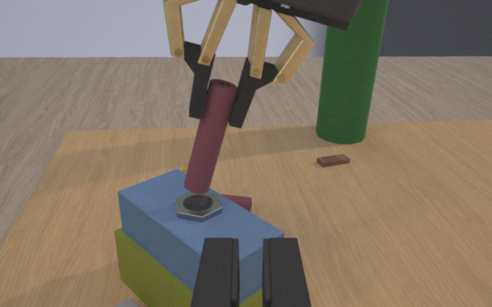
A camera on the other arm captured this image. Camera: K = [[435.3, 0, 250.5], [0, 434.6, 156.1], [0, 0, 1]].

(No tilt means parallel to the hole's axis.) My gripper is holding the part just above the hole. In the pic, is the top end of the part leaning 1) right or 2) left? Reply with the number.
1
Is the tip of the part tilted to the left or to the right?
The tip is tilted to the left.
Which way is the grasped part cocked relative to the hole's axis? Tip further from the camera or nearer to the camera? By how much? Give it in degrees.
0 degrees
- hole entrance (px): (198, 202)
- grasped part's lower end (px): (196, 186)
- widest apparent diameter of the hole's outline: 30 px
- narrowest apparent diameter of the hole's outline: 16 px
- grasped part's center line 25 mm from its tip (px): (205, 153)
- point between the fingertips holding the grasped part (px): (214, 117)
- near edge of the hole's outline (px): (198, 211)
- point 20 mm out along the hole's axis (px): (197, 176)
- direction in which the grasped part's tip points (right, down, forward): [-0.28, 0.87, 0.40]
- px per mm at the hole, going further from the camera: 0.8
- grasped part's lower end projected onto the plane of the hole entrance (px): (196, 202)
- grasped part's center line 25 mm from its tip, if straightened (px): (195, 152)
